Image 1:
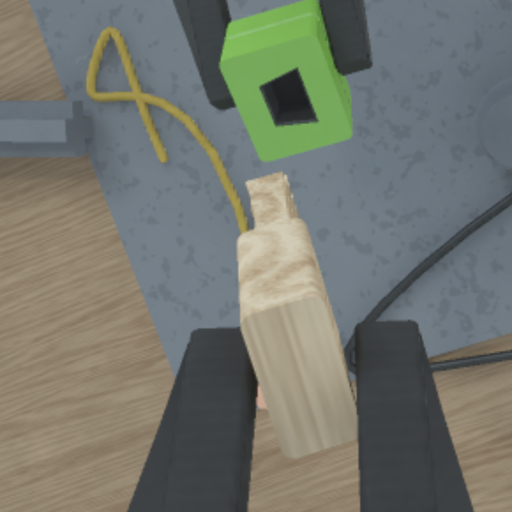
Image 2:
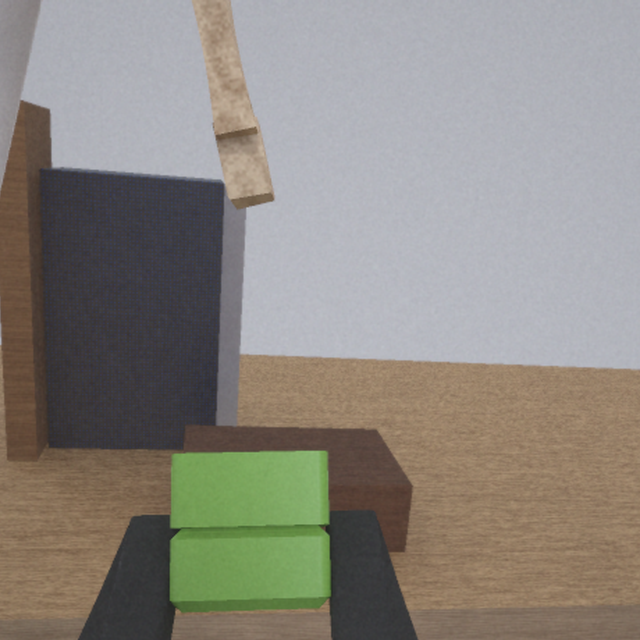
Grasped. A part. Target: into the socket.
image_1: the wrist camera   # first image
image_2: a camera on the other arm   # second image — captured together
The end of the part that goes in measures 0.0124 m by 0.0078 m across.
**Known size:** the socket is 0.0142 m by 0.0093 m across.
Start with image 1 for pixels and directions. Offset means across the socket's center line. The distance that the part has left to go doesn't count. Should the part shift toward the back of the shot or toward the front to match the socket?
Toward the back
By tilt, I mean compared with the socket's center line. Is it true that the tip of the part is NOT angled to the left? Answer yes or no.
no
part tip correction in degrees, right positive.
4
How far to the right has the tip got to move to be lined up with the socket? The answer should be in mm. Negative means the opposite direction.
0.8
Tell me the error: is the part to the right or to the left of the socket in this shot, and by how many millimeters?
To the left, 0.8 millimeters
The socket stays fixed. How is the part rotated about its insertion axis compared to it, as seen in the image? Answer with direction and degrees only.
clockwise 4 degrees
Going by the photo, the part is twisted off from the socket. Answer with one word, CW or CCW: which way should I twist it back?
CCW
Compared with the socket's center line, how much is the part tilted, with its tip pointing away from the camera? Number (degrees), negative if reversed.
19
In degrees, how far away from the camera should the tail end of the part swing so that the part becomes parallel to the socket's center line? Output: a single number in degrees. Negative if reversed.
19
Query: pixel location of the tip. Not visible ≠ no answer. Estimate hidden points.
(275, 207)
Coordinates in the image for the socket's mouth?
(287, 100)
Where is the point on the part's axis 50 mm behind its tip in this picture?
(290, 298)
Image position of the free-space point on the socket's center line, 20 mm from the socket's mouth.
(284, 142)
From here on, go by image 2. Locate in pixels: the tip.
(253, 200)
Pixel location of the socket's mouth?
(254, 461)
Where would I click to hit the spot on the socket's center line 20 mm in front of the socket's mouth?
(253, 350)
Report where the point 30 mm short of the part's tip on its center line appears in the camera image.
(218, 34)
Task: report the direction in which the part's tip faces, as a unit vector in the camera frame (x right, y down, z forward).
[0.20, 0.97, 0.10]
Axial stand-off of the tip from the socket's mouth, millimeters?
48.0 mm
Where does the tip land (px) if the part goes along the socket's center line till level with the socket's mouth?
(254, 460)
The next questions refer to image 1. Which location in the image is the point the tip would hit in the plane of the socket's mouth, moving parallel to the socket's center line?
(284, 95)
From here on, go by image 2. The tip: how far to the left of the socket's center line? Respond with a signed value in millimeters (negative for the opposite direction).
-0.1
